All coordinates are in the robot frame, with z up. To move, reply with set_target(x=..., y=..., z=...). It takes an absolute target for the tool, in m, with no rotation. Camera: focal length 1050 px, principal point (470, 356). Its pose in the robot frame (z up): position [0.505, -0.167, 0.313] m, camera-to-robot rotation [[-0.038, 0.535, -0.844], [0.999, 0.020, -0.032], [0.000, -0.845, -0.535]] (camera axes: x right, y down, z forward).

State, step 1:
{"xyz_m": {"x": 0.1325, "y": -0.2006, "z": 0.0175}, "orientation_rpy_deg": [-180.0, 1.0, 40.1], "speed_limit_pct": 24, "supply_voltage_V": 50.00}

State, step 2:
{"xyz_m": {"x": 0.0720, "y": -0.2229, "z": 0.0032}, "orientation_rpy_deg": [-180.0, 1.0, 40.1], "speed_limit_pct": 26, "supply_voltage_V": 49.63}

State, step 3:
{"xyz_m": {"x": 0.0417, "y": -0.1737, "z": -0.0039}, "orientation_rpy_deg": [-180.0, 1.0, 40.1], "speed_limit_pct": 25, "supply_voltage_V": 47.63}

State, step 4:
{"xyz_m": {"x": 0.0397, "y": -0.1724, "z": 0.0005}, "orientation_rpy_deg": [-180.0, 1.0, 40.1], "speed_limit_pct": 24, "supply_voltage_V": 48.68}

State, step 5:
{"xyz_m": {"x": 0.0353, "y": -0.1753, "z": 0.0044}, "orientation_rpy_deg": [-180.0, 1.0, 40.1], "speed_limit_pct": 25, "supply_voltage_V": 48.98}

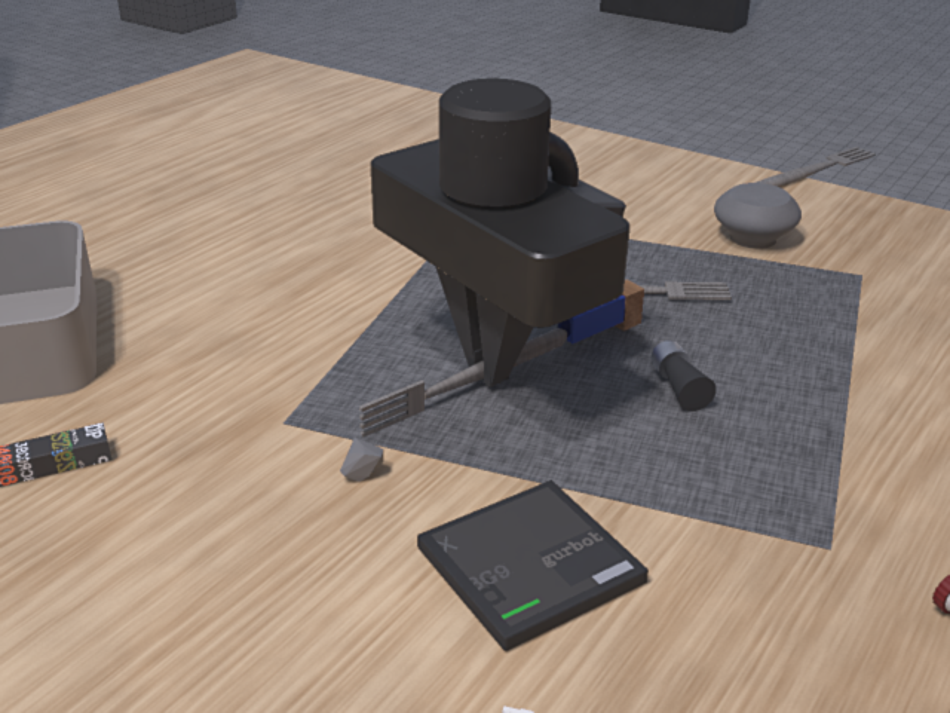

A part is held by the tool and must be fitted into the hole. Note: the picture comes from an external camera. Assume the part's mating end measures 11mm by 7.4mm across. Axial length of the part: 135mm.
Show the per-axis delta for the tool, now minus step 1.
{"x": -0.0972, "y": 0.0253, "z": -0.0131}
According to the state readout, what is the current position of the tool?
{"x": 0.0353, "y": -0.1753, "z": 0.0044}
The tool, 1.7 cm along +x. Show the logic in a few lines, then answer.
Now at {"x": 0.0353, "y": -0.1753, "z": 0.0044}
Move by {"x": 0.0170, "y": 0.0000, "z": 0.0000}
x: 0.0353 + 0.0170 = 0.0523
y: -0.1753 + 0.0000 = -0.1753
z: 0.0044 + 0.0000 = 0.0044
So: set_target(x=0.0523, y=-0.1753, z=0.0044)
